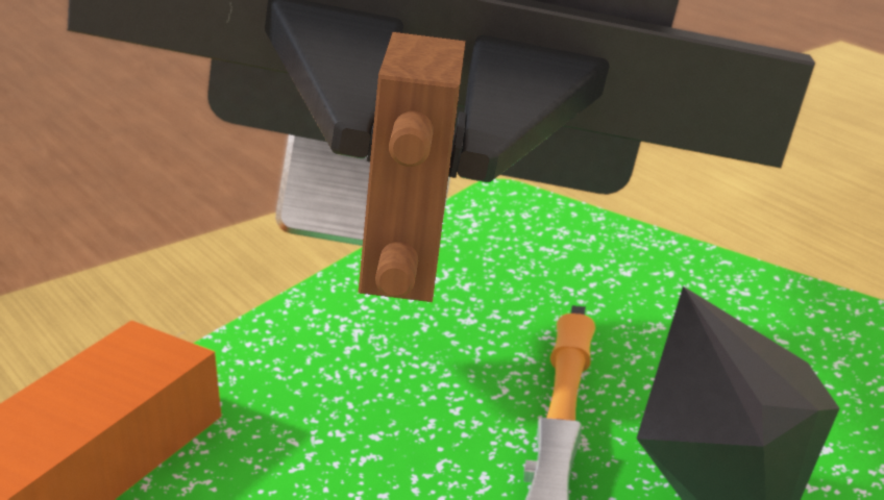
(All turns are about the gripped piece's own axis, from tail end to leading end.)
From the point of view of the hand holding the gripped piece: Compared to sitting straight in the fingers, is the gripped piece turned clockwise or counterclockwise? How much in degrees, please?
clockwise, 4°
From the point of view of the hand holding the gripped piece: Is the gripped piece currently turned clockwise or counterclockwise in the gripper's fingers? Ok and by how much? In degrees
clockwise, 4°
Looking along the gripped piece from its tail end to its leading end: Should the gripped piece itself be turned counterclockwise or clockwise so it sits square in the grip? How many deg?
counterclockwise, 4°
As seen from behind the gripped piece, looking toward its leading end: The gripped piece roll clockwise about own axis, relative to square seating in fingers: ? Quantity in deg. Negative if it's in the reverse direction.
4
